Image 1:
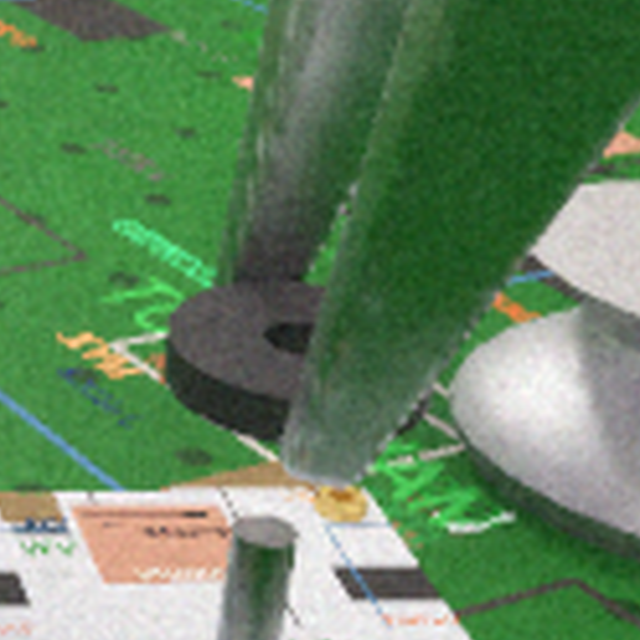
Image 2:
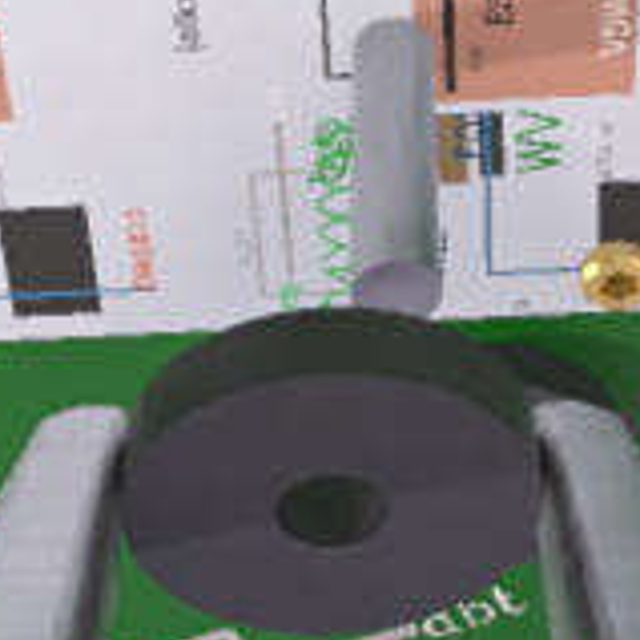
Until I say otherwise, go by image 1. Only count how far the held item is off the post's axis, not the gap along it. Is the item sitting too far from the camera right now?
Yes
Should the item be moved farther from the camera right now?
No
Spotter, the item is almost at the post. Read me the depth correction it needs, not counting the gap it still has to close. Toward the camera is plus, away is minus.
+4.7 mm
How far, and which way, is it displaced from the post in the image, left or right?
0.7 mm right
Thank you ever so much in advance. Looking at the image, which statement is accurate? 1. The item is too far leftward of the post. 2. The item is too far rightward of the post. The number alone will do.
2
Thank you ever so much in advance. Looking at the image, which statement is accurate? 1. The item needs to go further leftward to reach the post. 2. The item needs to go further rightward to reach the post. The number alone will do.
1
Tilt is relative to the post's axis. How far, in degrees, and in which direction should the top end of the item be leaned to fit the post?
2° to the right
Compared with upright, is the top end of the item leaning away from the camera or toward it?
toward
